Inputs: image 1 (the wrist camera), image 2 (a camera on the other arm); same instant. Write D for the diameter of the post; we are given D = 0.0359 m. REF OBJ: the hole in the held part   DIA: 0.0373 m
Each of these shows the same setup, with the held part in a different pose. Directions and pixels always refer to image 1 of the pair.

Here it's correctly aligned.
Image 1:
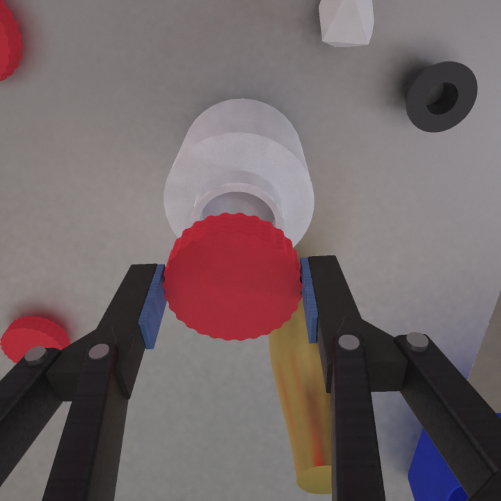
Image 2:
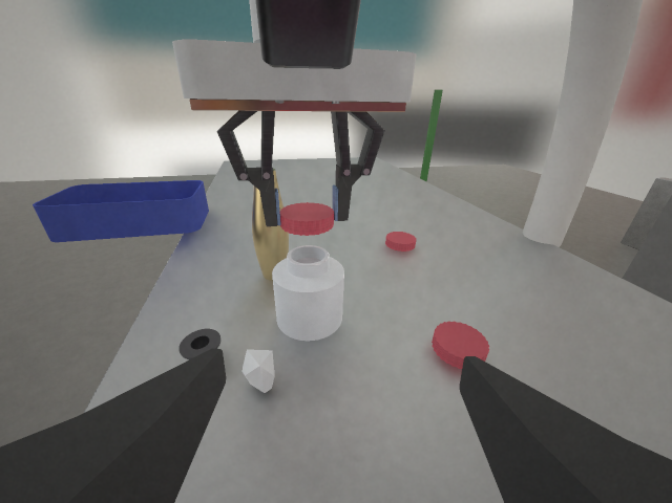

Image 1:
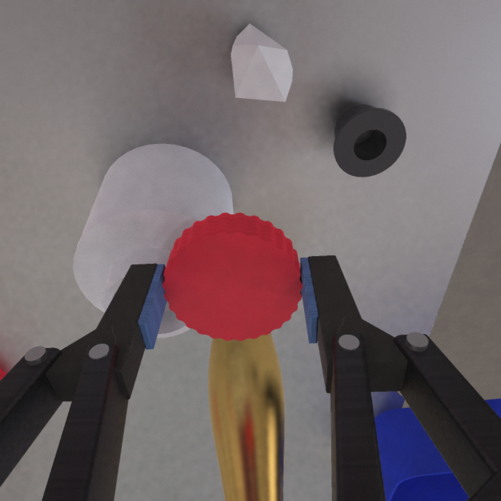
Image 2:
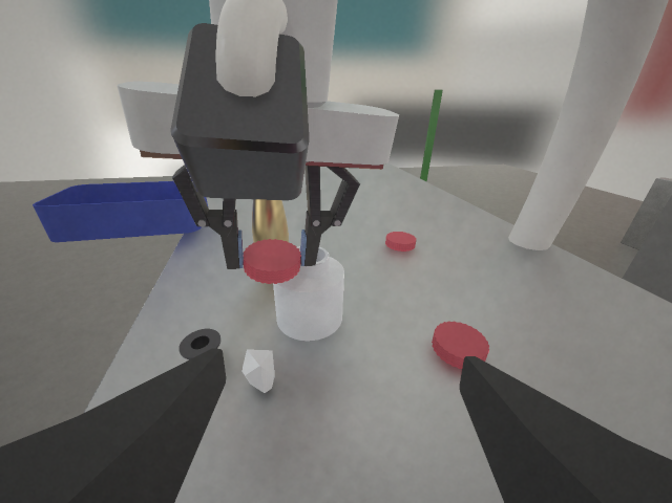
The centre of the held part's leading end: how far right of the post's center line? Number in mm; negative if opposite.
26.6
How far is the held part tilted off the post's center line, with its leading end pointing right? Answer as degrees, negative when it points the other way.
5.8
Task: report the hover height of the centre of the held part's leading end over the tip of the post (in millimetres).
3.1

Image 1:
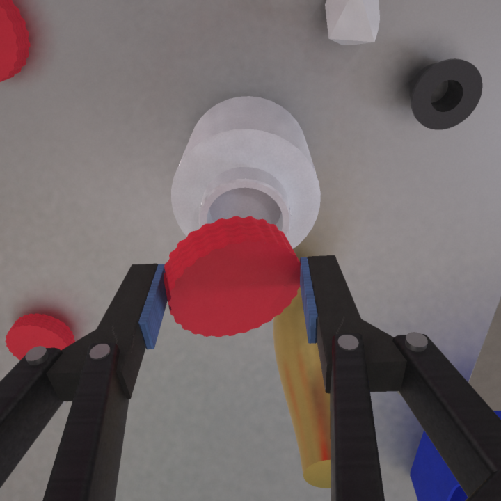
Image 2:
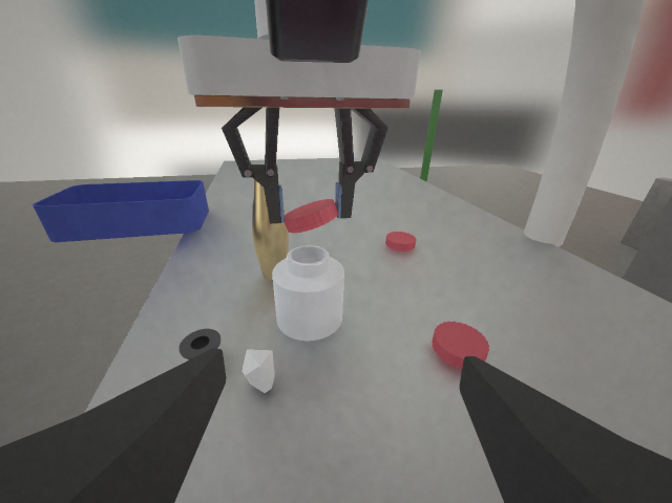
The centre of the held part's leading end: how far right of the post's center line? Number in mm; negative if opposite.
-4.4
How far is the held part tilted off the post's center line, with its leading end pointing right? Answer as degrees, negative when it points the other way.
-18.2
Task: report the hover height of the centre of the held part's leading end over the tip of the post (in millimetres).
29.5
